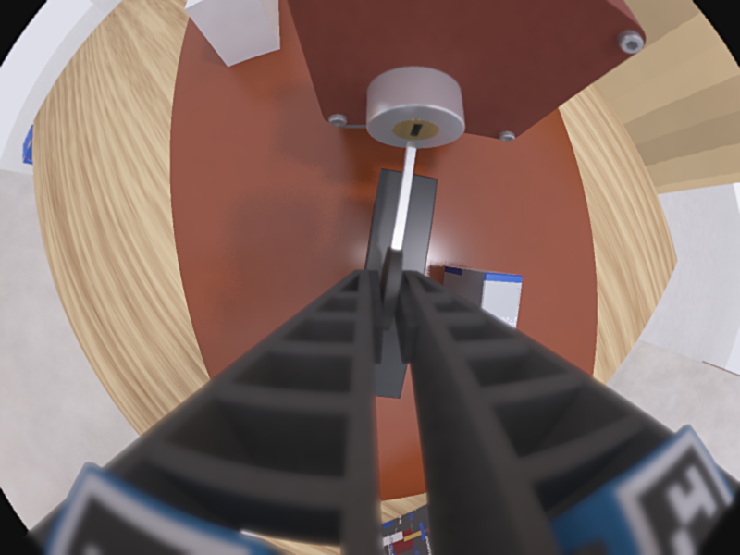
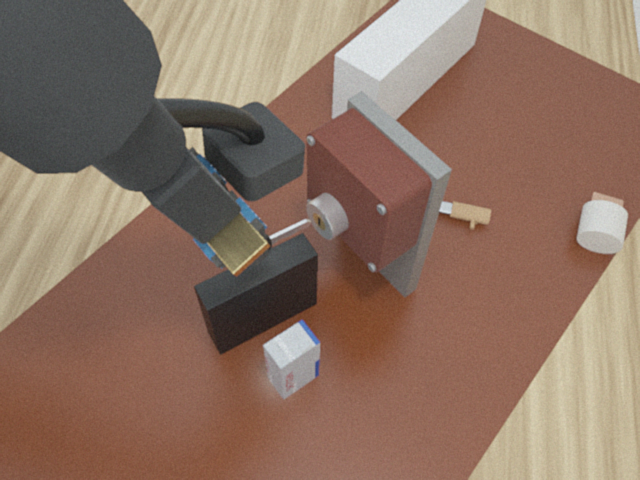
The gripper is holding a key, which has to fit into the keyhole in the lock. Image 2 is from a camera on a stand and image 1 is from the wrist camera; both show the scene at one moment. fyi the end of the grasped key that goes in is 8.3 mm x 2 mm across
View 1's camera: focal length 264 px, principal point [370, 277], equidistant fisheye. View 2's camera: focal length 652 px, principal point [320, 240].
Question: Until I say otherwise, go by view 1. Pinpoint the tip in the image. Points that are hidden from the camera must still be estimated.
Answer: [411, 143]
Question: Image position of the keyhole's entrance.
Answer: [415, 130]
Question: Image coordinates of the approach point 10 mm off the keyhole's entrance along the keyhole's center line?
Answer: [416, 159]
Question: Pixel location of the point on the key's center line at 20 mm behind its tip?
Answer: [400, 209]
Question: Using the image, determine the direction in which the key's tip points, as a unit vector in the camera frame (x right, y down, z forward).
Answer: [0.16, -0.98, -0.10]
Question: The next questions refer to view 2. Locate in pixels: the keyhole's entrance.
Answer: [319, 221]
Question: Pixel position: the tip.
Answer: [310, 221]
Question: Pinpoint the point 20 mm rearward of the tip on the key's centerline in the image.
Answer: [284, 234]
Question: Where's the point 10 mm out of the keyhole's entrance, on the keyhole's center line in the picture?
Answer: [307, 229]
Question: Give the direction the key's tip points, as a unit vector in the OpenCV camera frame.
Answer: [0.86, -0.43, 0.27]
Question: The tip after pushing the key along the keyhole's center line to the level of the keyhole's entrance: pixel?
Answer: [317, 217]
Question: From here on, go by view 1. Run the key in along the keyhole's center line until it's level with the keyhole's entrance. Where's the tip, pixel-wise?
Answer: [410, 125]
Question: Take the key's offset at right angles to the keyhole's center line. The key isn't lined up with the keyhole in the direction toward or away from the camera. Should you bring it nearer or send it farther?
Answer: Farther
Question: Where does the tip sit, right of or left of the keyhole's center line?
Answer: left
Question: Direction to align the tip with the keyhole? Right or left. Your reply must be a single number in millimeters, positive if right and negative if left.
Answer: 1.5
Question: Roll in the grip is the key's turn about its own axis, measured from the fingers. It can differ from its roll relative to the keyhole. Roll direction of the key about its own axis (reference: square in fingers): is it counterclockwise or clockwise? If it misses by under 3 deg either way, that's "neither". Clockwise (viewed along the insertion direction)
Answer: neither
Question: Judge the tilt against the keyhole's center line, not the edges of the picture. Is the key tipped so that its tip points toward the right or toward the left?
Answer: Its tip points toward the right.
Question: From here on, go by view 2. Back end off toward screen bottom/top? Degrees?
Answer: Toward screen top, 7°
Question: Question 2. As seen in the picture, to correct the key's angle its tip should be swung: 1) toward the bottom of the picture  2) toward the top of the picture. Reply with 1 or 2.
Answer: 2
